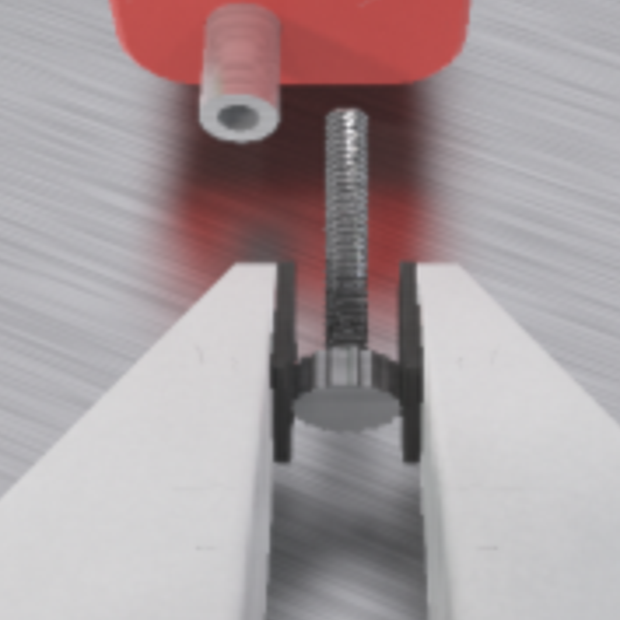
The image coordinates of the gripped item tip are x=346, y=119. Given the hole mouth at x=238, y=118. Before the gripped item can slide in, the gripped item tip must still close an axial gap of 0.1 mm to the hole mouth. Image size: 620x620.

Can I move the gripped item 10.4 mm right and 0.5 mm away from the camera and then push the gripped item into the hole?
Not yet. That move goes the wrong way. Shift the gripped item 10.4 mm left and 0.5 mm away from the camera. Then guide it straight in.
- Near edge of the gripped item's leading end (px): x=347, y=107
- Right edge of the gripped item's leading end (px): x=366, y=119
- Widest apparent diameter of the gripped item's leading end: 39 px
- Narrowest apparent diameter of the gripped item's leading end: 24 px
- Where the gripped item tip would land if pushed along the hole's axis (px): x=346, y=117
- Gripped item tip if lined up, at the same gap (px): x=238, y=119
